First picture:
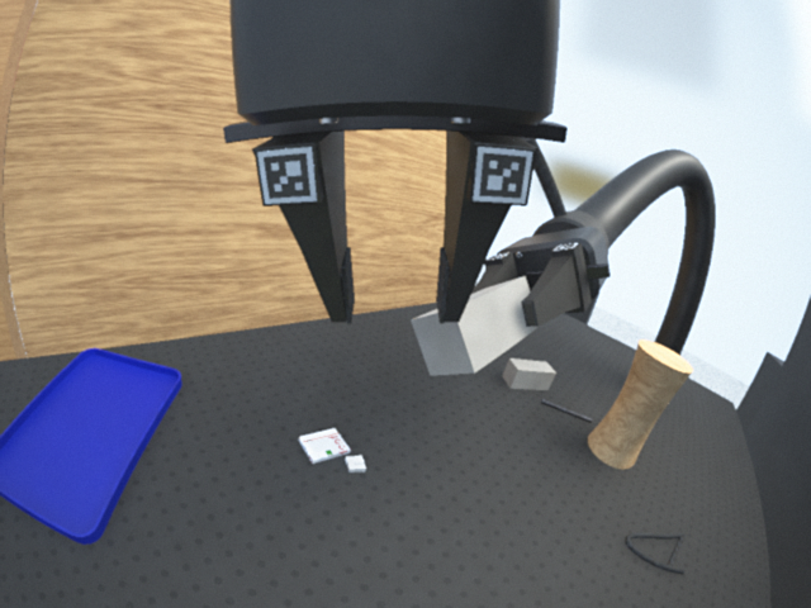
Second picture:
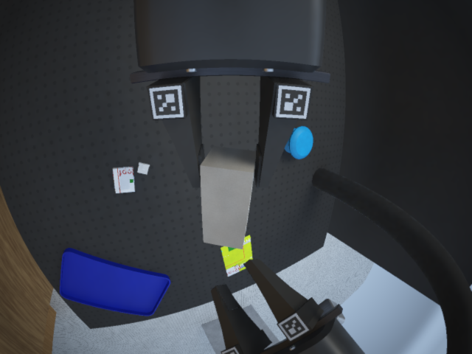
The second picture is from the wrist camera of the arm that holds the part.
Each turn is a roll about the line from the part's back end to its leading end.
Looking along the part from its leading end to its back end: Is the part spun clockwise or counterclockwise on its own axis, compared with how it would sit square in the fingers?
Counterclockwise
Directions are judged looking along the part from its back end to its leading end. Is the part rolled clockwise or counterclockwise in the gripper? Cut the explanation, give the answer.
Clockwise
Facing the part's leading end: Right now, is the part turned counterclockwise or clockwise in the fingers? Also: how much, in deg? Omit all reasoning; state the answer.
Counterclockwise, 10°
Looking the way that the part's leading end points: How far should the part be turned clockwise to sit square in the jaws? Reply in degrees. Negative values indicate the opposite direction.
-10
